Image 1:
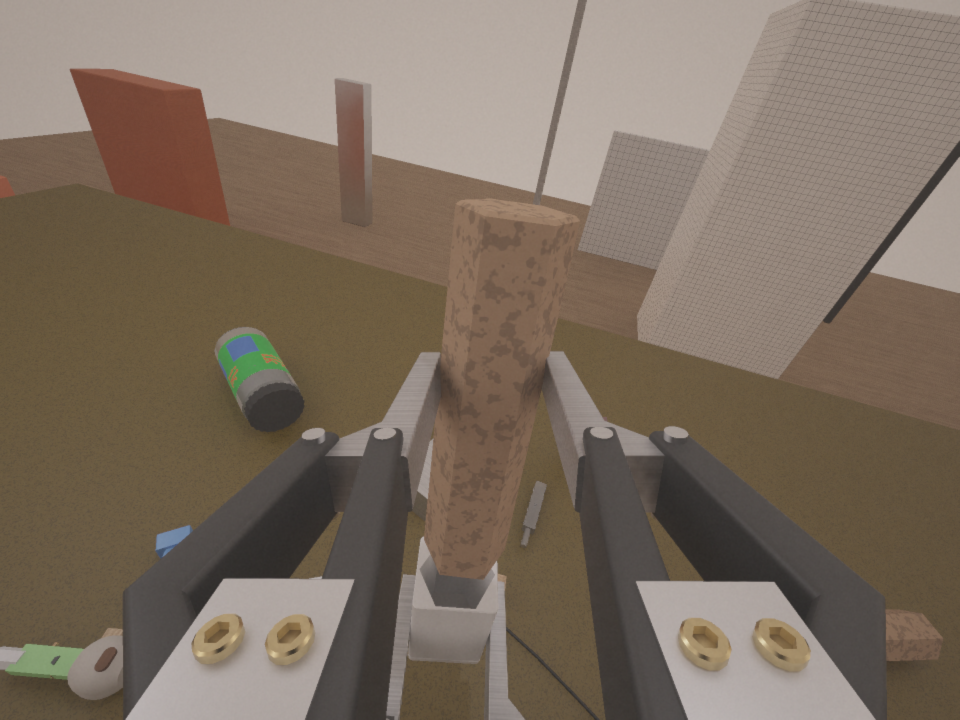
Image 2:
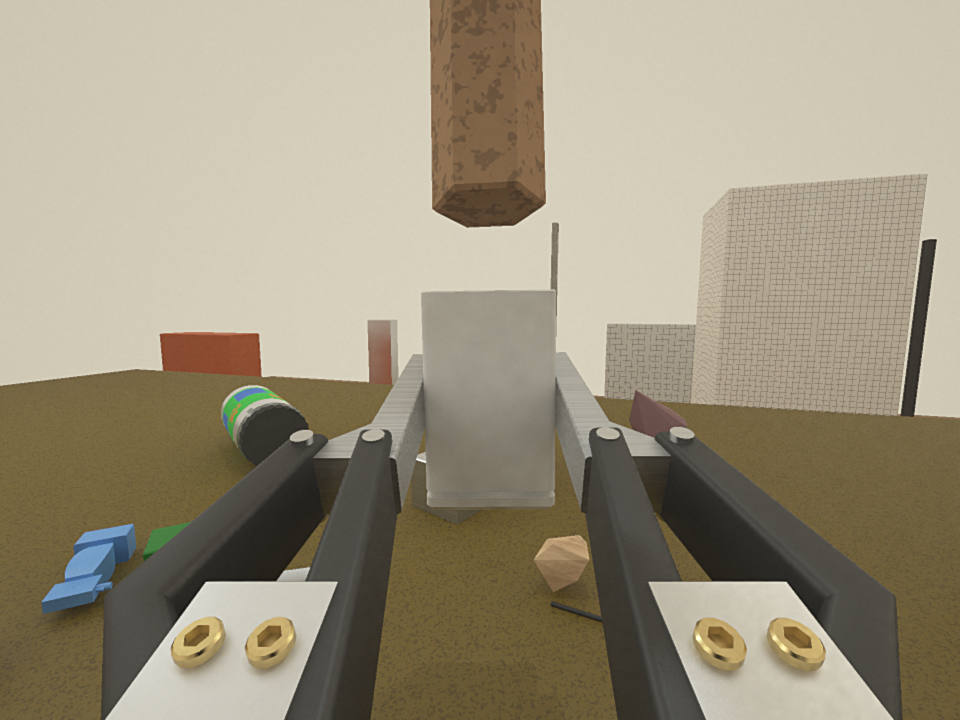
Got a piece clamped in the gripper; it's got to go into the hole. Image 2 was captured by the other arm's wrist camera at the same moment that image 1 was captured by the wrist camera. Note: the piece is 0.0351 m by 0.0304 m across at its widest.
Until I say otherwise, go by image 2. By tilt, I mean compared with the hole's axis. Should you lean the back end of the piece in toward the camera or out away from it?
toward
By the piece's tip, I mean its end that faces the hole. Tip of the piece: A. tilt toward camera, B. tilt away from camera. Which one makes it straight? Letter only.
B
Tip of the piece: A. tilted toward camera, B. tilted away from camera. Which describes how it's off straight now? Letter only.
A
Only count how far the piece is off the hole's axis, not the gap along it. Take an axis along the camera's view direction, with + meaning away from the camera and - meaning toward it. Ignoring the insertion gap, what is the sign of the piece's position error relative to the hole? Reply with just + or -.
-
